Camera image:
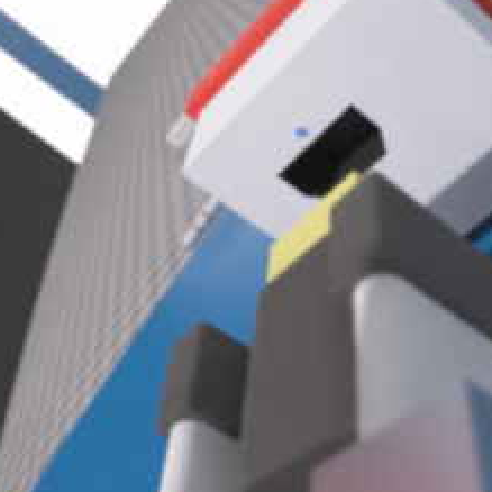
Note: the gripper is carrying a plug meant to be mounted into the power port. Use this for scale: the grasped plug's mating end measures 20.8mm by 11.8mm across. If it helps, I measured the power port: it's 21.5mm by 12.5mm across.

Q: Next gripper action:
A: It's lined up and straight, so guide it straight in.

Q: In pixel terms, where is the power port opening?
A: (336, 159)

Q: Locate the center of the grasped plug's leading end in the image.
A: (338, 228)

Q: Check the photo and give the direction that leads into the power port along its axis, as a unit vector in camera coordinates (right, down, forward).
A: [0.01, -0.50, 0.87]

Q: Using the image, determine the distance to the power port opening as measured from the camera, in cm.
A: 14.0 cm

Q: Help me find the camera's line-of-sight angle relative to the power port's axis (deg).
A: 32°

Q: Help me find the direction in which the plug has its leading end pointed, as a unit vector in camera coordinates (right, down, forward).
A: [0.01, -0.50, 0.87]

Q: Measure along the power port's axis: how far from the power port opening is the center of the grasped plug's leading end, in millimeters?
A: 21.3 mm

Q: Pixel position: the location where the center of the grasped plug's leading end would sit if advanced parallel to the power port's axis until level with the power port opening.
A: (337, 160)
